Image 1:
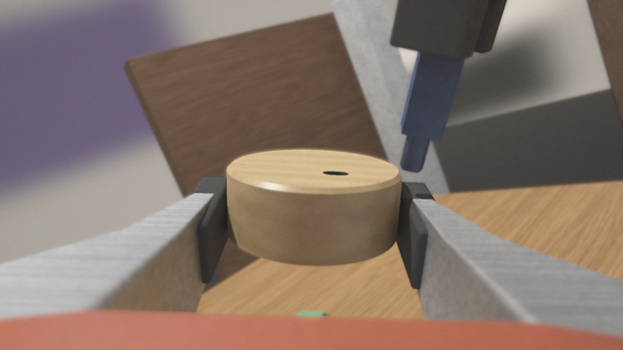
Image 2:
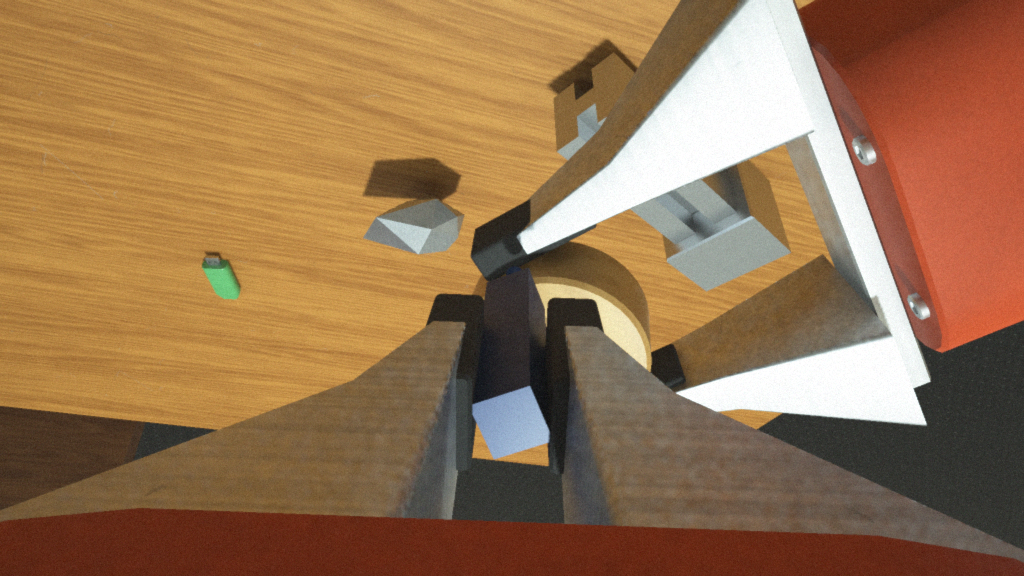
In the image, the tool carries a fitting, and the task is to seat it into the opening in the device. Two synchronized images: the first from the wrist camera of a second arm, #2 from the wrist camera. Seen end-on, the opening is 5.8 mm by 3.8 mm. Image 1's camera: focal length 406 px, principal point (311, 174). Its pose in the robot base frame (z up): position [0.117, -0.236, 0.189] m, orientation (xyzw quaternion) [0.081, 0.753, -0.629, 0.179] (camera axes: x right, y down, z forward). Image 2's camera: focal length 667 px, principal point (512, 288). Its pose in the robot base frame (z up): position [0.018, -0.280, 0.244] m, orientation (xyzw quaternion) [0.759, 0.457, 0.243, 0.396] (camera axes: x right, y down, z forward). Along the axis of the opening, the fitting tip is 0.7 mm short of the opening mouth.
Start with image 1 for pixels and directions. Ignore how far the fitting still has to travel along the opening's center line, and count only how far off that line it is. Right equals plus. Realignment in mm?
-16.4 mm
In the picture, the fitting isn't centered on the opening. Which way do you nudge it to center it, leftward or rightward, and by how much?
Leftward, 16.4 mm
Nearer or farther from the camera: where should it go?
nearer
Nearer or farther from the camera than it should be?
farther
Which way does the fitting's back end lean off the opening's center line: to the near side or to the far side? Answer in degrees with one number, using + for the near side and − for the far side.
11
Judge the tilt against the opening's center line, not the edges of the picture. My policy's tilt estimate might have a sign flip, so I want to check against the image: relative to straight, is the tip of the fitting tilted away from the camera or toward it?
The tip is tilted away from the camera.
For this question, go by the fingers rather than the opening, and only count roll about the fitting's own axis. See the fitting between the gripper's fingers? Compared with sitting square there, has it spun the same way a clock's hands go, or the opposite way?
It has spun the opposite way to a clock's hands, by 23°.
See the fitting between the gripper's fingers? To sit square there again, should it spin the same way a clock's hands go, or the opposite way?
It should spin the same way as a clock's hands, by 23°.
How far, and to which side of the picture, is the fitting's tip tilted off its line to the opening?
7° to the left
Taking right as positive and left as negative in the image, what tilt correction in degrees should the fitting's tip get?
7°
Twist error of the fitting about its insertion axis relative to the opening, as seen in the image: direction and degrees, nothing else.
clockwise 4°
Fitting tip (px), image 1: (410, 169)
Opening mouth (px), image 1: (335, 173)
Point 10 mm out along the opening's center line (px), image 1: (337, 128)
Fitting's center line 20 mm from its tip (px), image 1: (433, 82)
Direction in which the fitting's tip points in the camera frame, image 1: [-0.13, 0.89, 0.43]
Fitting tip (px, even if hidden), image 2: (516, 277)
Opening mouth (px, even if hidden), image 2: (573, 334)
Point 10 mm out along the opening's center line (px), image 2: (569, 365)
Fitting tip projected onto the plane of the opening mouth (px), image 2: (517, 275)
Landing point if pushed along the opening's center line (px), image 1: (410, 172)
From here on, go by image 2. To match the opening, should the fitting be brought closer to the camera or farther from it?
Farther
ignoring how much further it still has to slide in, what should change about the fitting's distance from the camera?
make it farther
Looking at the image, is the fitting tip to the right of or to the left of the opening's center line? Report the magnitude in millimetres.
Left, 13.1 mm
